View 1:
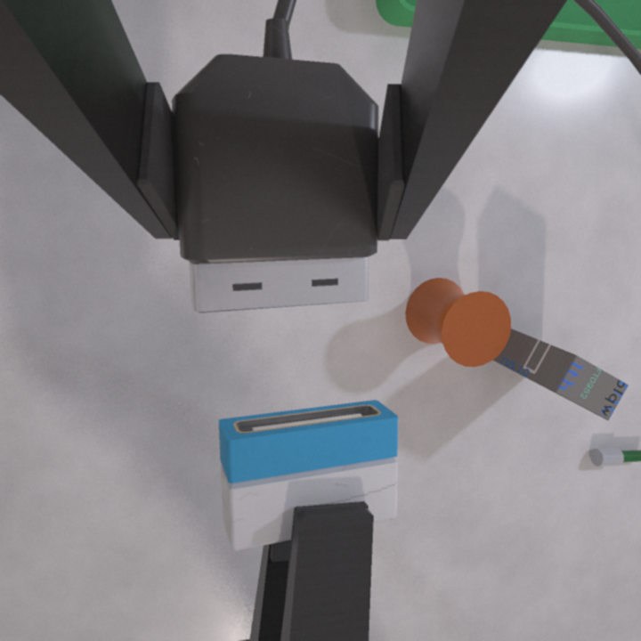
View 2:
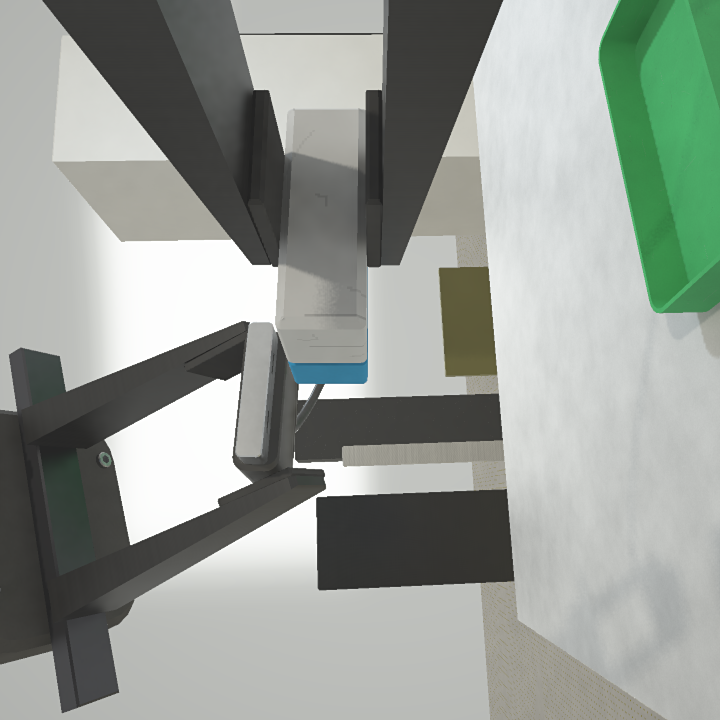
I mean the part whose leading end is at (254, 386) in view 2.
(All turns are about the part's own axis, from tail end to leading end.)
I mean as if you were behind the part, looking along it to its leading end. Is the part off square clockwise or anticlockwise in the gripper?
anticlockwise

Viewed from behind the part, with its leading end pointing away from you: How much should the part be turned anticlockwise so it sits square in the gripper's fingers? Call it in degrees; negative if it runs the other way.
-20.1

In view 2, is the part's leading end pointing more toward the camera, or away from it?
toward

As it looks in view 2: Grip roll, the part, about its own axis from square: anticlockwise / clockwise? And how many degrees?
20.1 deg clockwise
